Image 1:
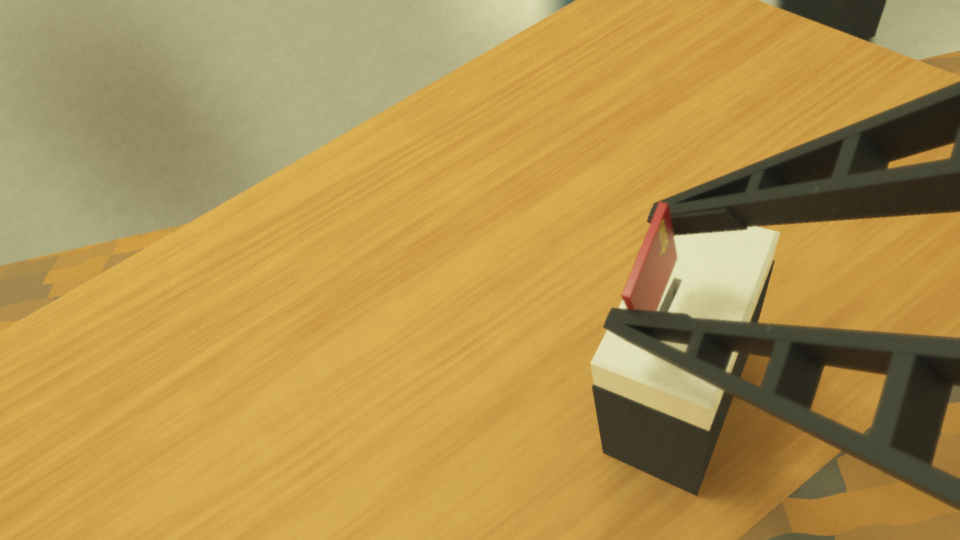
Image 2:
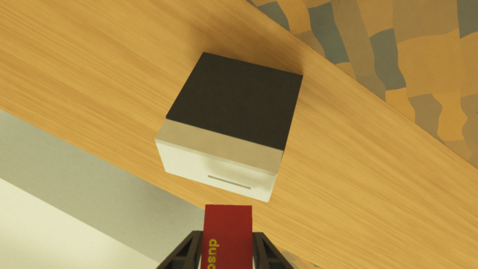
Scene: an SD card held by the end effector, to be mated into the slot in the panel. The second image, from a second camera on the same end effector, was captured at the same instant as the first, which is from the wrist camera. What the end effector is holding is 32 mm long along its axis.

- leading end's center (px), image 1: x=658, y=296
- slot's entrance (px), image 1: x=663, y=310
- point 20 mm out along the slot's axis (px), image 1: x=665, y=268
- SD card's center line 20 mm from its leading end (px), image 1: x=650, y=268
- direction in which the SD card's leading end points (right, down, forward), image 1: [0.36, 0.37, 0.86]
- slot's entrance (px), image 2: x=229, y=182
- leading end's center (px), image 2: x=228, y=205
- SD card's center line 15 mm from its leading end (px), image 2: x=227, y=234
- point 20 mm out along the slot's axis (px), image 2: x=216, y=216
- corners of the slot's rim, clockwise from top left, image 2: x=207, y=174, x=251, y=187, x=250, y=189, x=207, y=177
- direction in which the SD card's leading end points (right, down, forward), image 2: [0.01, -0.82, 0.57]
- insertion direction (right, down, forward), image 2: [0.29, -0.77, 0.56]
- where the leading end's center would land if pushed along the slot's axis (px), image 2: x=235, y=184
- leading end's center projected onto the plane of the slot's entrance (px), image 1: x=658, y=320

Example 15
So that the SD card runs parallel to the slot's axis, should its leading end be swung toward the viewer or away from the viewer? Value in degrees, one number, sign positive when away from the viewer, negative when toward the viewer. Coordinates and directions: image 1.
-15

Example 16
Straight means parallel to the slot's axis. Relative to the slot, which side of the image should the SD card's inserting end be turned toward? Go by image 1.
Left

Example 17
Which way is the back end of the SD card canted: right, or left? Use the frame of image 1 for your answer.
It's canted left.

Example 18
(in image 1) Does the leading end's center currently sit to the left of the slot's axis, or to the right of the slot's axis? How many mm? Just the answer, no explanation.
1.4 mm left

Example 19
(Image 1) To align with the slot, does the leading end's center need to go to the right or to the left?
right

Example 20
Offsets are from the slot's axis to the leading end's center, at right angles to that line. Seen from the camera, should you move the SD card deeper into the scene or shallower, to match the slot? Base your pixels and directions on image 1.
Deeper

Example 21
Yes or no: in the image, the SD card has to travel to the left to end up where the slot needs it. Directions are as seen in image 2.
Yes

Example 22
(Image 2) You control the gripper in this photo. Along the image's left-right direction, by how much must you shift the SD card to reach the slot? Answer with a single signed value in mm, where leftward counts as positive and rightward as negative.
+3.9 mm
